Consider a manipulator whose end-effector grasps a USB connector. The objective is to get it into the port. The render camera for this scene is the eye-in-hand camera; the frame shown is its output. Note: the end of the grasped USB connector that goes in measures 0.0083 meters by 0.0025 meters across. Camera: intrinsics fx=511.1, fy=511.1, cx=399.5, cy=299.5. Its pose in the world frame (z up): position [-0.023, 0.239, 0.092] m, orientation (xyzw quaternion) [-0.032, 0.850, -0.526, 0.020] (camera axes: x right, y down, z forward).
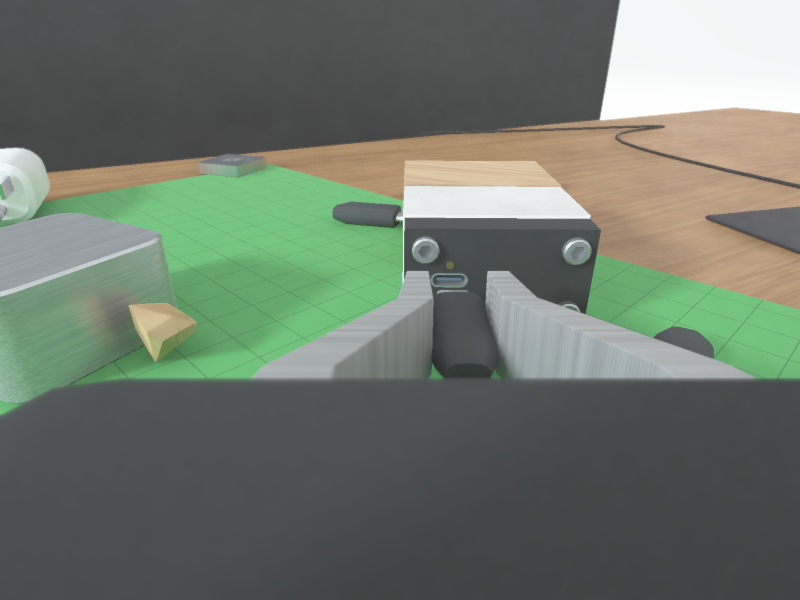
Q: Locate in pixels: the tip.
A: (453, 293)
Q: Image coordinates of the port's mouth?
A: (449, 280)
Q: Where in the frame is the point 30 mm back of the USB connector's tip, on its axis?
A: (465, 359)
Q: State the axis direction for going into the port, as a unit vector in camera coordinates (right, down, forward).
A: [0.02, -0.45, 0.89]
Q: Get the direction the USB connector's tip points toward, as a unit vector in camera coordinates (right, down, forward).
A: [0.01, -0.45, 0.89]
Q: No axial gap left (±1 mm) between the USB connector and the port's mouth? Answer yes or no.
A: no
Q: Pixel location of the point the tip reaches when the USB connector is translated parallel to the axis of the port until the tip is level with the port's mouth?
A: (451, 283)
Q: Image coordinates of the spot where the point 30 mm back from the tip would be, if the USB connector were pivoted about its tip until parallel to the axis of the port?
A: (463, 358)
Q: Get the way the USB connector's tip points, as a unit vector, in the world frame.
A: [0.06, -1.00, 0.01]
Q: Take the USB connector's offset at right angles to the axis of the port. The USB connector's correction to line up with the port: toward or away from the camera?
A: Toward
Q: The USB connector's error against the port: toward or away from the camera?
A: Away
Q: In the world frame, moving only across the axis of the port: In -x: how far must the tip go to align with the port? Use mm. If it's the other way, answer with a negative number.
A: -0.6
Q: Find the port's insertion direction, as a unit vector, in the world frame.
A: [0.05, -1.00, 0.00]
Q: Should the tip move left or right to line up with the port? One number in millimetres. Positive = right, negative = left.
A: -0.4
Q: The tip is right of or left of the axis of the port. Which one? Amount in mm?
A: right, 0.4 mm
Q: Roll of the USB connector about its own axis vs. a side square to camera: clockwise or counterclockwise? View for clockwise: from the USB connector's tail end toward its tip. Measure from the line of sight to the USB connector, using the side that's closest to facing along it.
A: clockwise
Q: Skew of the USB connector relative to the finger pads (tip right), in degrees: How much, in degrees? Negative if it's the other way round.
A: 1
